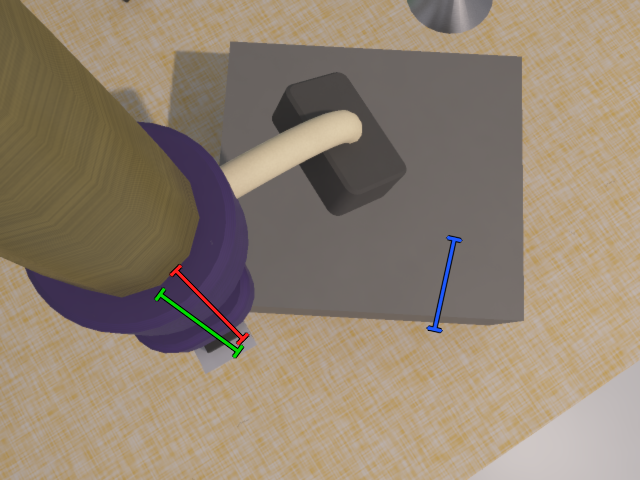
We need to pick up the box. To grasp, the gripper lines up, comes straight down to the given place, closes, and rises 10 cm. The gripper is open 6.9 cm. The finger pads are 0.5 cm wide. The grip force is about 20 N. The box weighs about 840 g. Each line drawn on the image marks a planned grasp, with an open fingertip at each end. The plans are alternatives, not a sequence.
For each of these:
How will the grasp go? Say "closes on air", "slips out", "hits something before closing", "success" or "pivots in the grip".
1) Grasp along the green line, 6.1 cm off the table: closes on air
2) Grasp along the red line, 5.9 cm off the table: slips out
